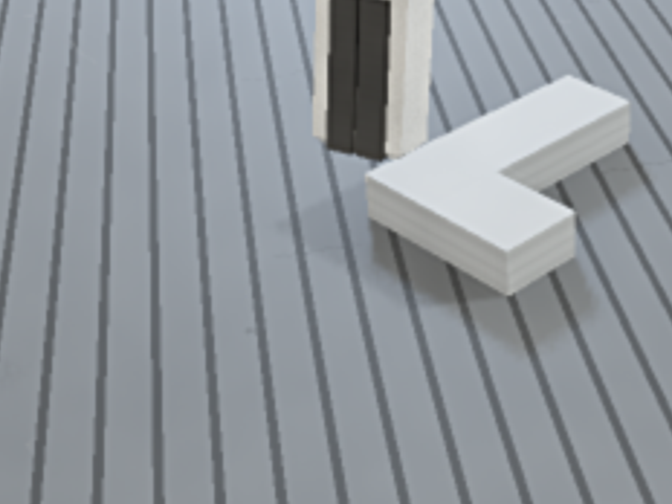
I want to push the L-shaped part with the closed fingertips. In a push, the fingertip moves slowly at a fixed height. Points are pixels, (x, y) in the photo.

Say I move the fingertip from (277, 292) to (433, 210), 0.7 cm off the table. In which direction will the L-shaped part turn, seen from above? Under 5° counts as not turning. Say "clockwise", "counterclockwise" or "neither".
neither
